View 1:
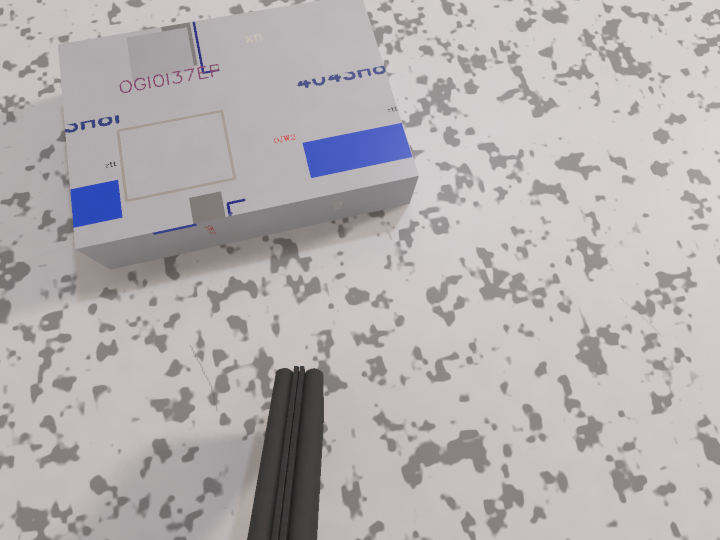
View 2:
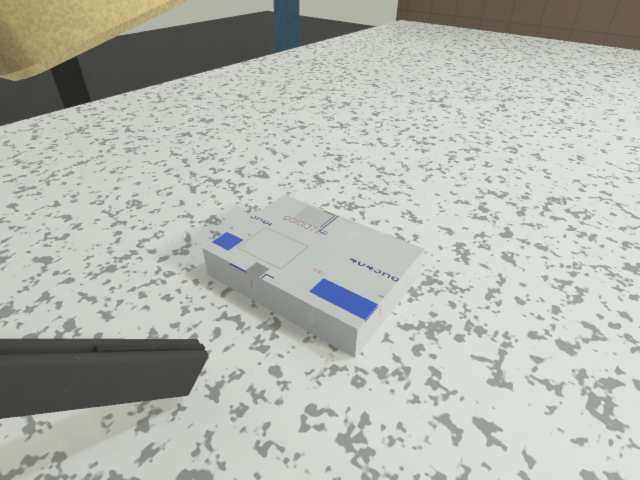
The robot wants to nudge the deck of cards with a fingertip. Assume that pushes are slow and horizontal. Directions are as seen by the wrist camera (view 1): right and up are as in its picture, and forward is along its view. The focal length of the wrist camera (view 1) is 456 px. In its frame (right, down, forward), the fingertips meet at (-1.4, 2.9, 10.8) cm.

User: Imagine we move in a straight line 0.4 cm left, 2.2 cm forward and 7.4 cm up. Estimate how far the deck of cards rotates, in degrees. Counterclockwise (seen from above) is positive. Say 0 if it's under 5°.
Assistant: 27

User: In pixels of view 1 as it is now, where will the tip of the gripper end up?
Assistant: (297, 111)

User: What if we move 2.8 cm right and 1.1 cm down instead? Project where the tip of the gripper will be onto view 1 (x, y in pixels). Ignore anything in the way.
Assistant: (417, 439)

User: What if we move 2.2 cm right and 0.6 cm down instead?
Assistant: (395, 419)

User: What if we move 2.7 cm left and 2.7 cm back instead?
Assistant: (131, 433)

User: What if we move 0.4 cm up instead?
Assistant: (301, 377)
